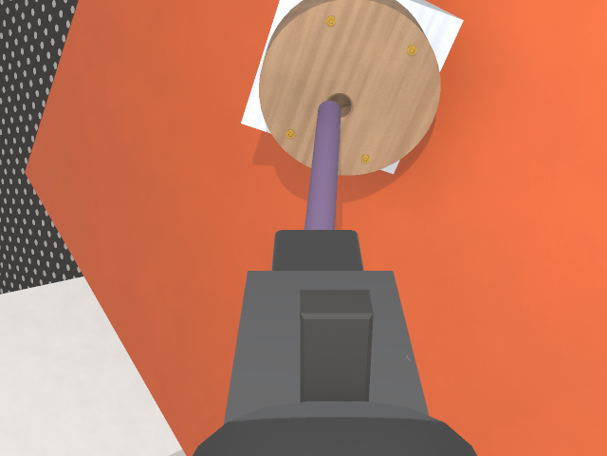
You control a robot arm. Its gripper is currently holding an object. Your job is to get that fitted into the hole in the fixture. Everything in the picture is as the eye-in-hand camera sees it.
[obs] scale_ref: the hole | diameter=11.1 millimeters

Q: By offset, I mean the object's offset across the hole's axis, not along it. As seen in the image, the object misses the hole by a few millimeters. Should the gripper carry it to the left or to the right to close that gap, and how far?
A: To the right, 4 mm

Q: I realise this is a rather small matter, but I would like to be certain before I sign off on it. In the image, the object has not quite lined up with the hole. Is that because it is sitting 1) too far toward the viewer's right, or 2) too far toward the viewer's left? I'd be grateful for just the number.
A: 2

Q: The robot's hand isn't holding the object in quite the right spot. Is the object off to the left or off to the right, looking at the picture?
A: It's off to the left.

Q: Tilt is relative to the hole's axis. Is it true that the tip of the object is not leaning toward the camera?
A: No

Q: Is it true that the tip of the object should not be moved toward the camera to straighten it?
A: Yes

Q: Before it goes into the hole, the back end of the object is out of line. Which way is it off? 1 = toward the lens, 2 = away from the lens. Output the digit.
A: 2

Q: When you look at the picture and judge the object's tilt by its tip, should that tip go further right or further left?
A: The tip should go further left.

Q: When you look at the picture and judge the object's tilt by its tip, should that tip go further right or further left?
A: The tip should go further left.

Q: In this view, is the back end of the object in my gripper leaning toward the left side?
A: Yes
